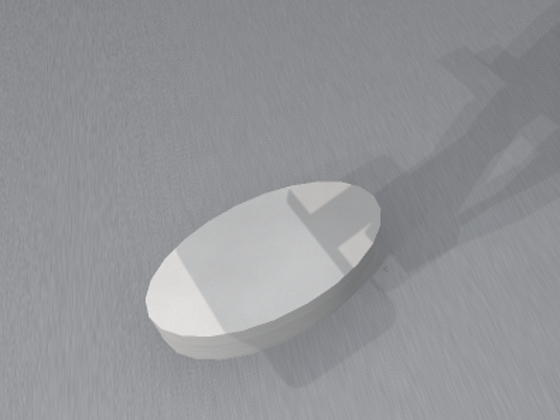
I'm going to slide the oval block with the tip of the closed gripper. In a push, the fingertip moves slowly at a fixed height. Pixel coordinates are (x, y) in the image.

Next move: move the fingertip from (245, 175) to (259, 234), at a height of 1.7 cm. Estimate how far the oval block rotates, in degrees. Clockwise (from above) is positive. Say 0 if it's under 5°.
0
